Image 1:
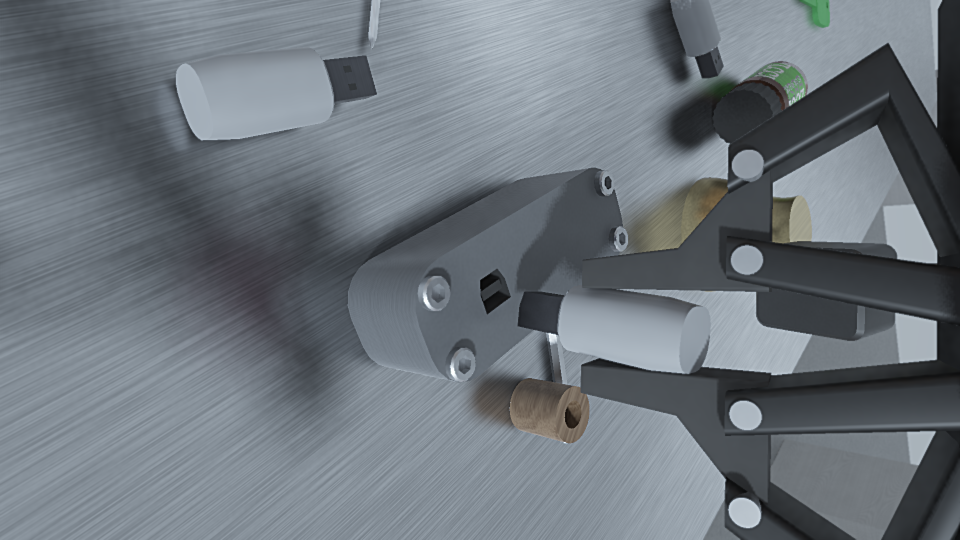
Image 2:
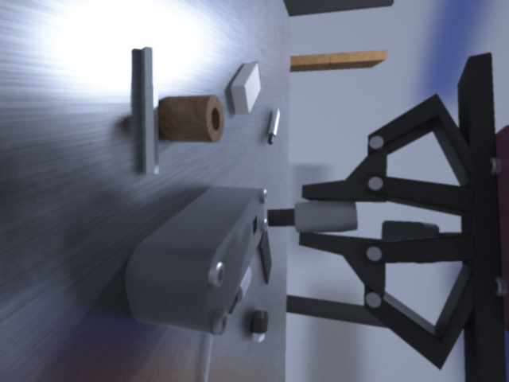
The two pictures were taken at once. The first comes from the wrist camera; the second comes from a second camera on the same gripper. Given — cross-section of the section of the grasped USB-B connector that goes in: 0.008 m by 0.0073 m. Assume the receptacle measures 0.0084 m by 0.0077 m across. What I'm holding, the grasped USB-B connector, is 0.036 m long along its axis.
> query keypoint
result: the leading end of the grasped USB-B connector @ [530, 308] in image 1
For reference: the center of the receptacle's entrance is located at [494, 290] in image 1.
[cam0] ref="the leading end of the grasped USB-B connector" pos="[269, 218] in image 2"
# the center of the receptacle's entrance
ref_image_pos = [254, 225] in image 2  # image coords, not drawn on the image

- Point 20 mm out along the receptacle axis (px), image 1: [568, 292]
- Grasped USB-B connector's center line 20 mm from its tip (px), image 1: [613, 324]
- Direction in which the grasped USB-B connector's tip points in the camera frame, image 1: [-0.73, -0.10, 0.68]
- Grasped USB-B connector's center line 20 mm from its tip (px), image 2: [315, 217]
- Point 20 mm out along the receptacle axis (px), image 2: [298, 229]
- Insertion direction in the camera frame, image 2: [-0.97, -0.05, 0.23]
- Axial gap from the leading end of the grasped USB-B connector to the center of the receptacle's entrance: 7.0 mm
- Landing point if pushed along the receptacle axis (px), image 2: [253, 217]
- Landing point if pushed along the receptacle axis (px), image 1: [506, 306]
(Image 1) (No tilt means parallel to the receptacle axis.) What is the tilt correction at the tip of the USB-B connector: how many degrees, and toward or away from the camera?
3° away from the camera
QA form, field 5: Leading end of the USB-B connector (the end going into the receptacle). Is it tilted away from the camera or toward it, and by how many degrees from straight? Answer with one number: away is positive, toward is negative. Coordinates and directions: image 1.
-3°
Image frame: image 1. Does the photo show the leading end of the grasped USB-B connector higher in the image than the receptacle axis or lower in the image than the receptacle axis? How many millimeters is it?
3.5 mm lower
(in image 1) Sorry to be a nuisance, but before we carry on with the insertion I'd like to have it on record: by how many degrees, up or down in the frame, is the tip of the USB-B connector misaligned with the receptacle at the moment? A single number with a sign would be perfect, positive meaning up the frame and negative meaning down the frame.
+6°
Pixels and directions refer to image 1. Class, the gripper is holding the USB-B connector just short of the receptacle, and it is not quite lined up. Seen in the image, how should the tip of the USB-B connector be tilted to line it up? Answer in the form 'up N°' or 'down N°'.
down 6°
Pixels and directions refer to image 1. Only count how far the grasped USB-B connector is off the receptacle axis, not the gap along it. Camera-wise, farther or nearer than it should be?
Farther
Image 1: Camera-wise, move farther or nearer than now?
Nearer
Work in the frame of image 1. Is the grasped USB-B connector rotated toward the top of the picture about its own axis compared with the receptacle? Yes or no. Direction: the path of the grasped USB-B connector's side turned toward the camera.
Yes
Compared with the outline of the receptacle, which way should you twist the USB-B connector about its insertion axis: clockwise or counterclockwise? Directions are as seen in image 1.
Twist it counterclockwise.
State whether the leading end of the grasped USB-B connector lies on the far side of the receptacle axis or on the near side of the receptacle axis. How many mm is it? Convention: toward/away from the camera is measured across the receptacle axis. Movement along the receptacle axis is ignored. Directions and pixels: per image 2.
3.9 mm to the near side
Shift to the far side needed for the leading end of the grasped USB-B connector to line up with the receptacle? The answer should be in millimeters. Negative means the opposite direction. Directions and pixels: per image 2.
+3.9
